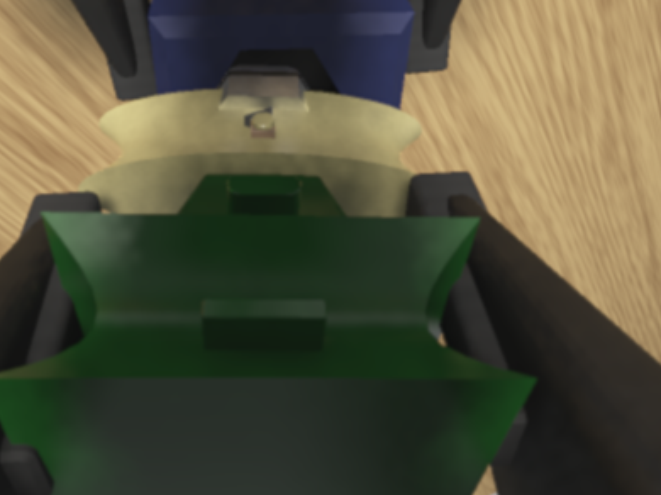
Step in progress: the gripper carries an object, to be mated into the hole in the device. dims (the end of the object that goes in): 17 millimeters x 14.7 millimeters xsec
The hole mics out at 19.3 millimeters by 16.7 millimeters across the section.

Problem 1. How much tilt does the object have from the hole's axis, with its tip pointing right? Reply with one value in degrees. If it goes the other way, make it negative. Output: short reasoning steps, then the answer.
Tip at (262, 98)
30 mm back along its center line: (261, 271)
If it were straight, that would be at (274, 258)
The difference has a component of 14.6 px left
At about 9.87 px/mm, that's 14.6 / 9.87 = 1.5 mm
Its back end leans asin(1.5 / 30) = 3° that way, so its tip points right
=> 3

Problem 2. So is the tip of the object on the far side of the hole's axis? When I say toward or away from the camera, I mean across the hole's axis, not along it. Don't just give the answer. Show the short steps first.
Tip at (262, 98), hole at (276, 102)
Gap along the axis ≈ 0.6 mm
Pushed straight in, it lands at (262, 95)
Its miss has a component of 7.6 px to the near side
Scale that way ≈ 6.06 px/mm
Offset = 7.6 / 6.06 = 1.3 mm
=> No

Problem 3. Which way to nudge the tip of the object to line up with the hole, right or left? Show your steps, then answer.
Tip at (262, 98), hole at (276, 102)
Gap along the axis ≈ 0.6 mm
Pushed straight in, it lands at (262, 95)
Its miss has a component of 13.3 px left
Scale that way ≈ 7.18 px/mm
Offset = 13.3 / 7.18 = 1.9 mm
=> Right

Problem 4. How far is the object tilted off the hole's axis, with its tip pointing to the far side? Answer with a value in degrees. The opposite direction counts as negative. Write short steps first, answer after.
If it were straight, the object would be seen about 33° from end-on
It's seen about 36° from end-on
Its back end leans 36 - 33 = 3° to the far side, so its tip points to the near side
=> -3
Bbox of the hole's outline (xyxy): [211, 48, 340, 150]
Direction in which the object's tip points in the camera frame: [-0.03, -0.64, 0.77]
